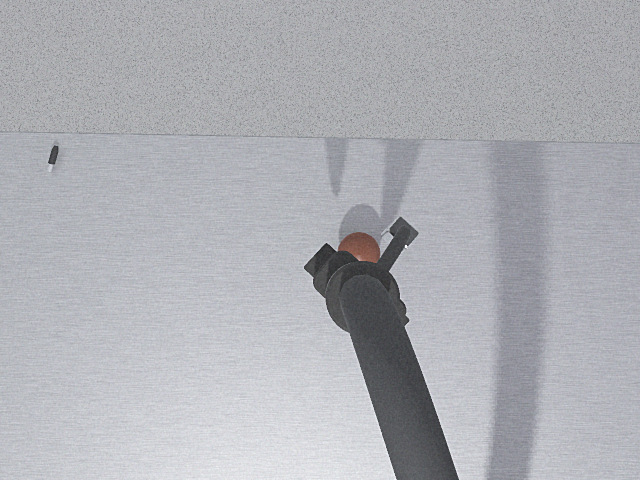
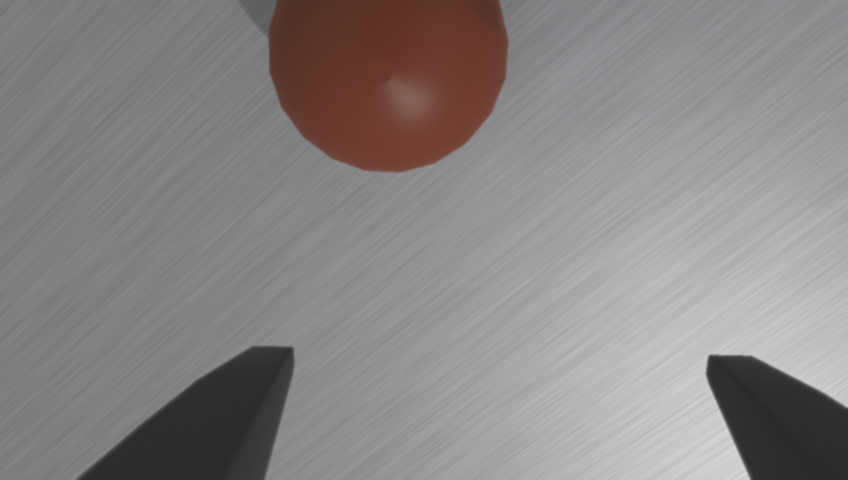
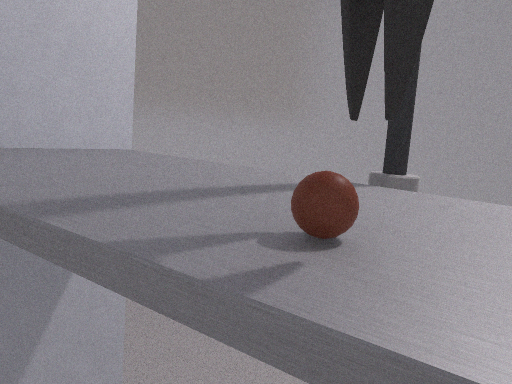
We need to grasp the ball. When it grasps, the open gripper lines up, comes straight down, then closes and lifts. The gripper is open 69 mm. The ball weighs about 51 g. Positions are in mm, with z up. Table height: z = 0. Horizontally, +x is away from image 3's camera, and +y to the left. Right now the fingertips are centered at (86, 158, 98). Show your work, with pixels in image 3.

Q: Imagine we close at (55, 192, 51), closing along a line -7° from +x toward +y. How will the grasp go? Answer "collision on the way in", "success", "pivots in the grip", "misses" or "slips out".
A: Open fingertips: (332, 179) and (329, 171)
Their height above the table: 51 mm
Way in: clear.
The fingers overlap it by 3 mm from their tips.
They meet a corner or a slope.
That's too steep for friction to hold.
Answer: slips out
